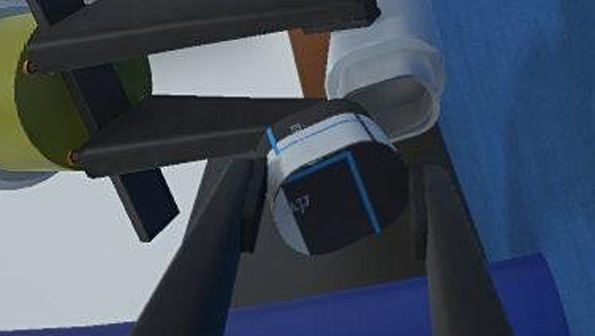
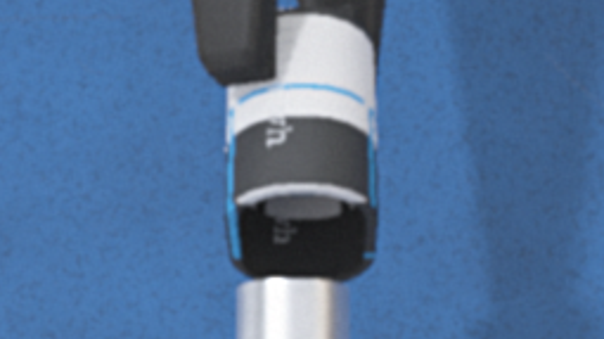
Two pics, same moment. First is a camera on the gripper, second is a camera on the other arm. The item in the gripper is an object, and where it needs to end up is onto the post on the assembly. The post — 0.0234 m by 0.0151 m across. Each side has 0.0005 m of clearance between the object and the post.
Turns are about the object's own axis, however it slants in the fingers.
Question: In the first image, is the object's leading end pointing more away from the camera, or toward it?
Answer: Away
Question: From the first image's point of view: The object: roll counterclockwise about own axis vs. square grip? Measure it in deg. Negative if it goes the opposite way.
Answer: 22
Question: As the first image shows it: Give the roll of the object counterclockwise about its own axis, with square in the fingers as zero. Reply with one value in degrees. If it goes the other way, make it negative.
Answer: 22
